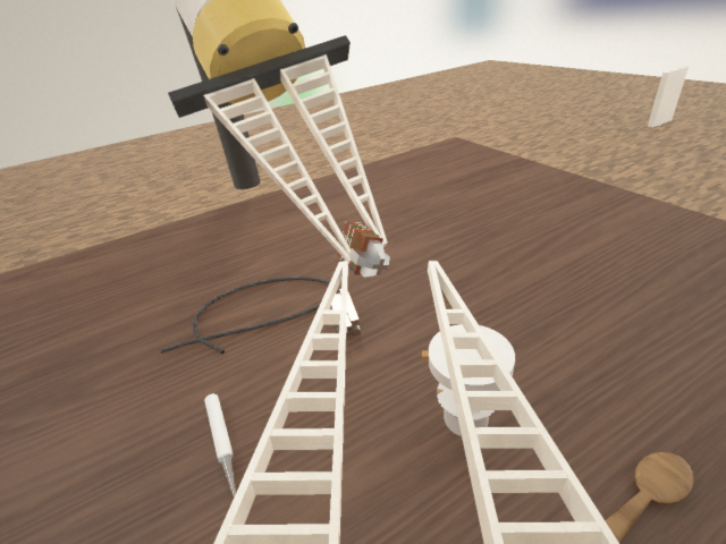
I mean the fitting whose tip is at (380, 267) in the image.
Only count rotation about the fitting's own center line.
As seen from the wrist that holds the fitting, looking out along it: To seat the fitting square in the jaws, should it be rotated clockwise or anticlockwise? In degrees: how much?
31.0 degrees clockwise
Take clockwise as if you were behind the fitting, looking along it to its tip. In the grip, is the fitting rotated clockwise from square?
No
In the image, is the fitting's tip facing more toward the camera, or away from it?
Toward
